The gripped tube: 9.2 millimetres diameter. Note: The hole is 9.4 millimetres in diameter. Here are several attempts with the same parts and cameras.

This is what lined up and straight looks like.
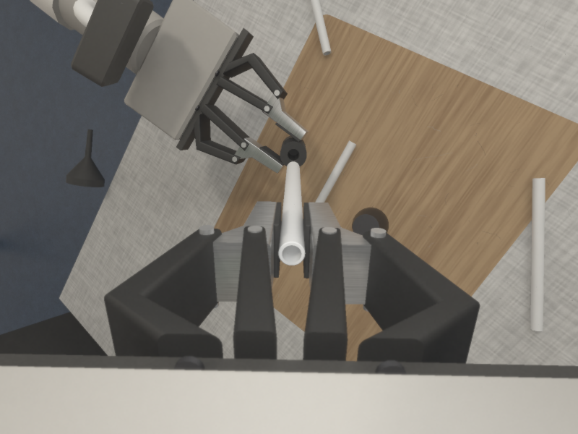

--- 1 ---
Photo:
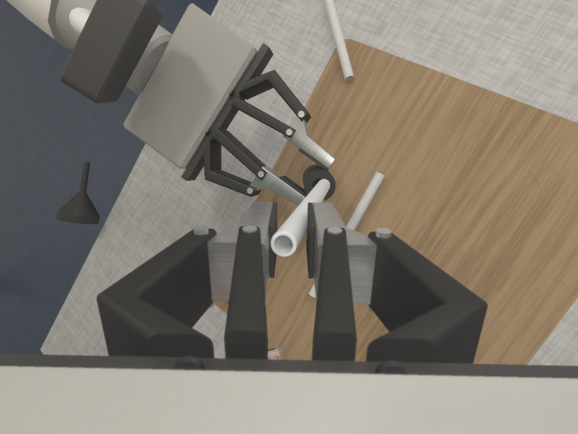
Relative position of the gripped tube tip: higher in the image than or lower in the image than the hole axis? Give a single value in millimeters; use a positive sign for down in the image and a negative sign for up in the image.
-0.4
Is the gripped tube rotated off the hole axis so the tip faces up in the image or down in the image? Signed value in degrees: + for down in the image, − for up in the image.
0
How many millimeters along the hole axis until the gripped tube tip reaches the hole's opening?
Unclear from nearly end-on: about 0 to 10 mm. A side view would help.

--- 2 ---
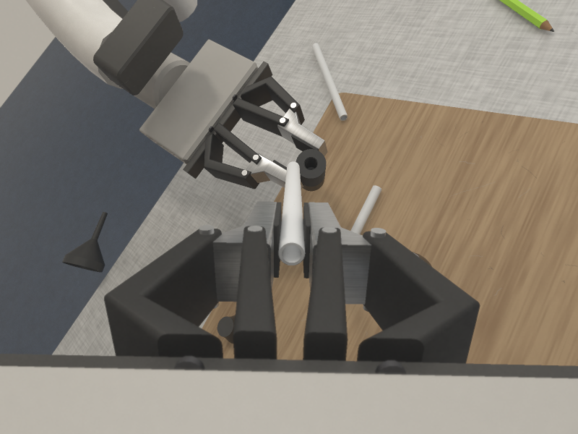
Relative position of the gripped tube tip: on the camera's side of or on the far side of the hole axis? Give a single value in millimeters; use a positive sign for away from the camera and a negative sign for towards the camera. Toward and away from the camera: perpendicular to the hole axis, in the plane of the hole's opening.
-5.5
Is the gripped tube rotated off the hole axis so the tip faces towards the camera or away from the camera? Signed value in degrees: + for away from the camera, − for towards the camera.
+29
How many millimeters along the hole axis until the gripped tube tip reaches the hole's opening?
12.6 mm

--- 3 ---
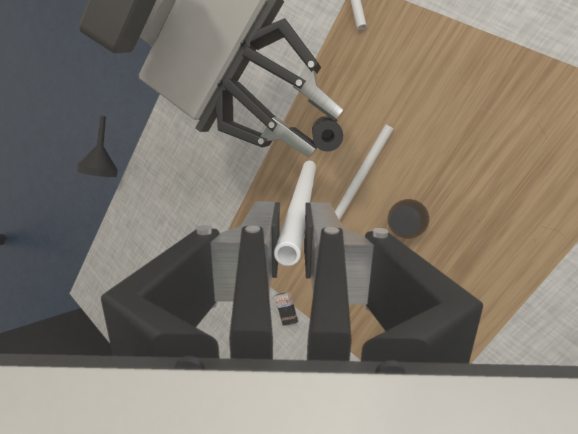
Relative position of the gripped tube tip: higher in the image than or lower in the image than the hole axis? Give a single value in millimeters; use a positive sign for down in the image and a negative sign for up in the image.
+18.7
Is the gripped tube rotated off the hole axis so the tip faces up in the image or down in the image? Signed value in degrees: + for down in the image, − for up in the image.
0
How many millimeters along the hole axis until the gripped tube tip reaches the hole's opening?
Unclear from nearly end-on: about 3 to 31 mm. A side view would help.
